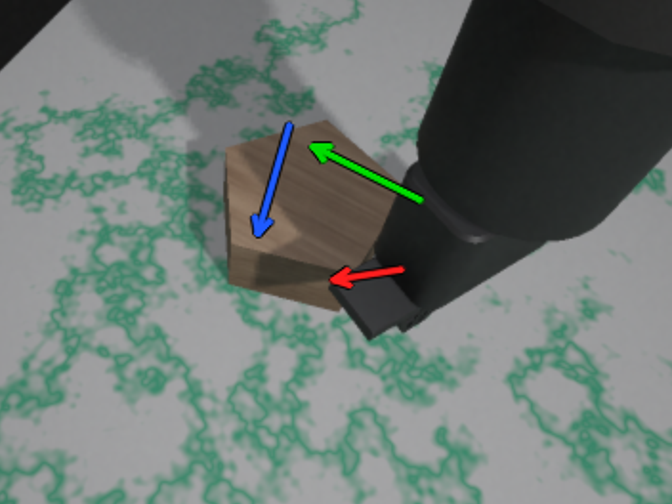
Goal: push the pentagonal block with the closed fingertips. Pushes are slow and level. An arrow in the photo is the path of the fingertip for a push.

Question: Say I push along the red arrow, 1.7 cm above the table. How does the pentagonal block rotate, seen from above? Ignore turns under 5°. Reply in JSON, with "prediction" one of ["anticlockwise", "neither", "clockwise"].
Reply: {"prediction": "clockwise"}

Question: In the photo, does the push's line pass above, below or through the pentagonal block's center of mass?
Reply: Below it

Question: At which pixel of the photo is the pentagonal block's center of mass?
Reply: (303, 214)

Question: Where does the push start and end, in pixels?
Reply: From (401, 269) to (333, 279)
